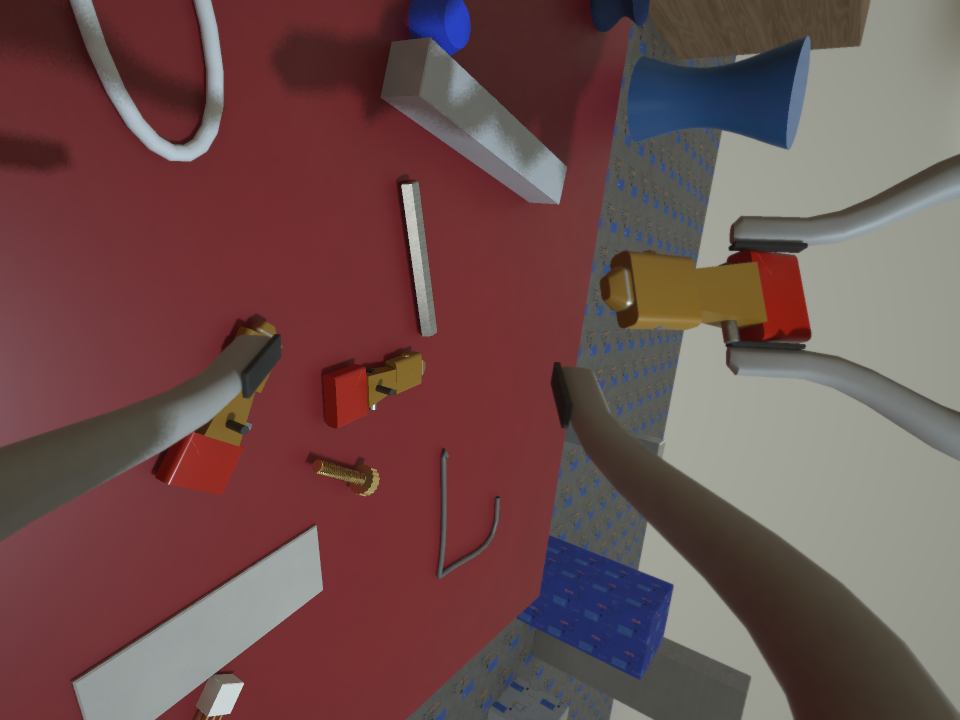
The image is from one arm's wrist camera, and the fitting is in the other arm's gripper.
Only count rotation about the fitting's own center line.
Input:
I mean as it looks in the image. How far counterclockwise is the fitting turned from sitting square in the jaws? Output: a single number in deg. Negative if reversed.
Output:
+8

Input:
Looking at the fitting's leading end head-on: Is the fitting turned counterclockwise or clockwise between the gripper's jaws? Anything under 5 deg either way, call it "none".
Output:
counterclockwise

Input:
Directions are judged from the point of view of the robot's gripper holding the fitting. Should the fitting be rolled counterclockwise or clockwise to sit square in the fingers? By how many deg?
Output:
8 deg counterclockwise

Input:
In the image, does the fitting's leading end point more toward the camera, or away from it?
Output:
toward
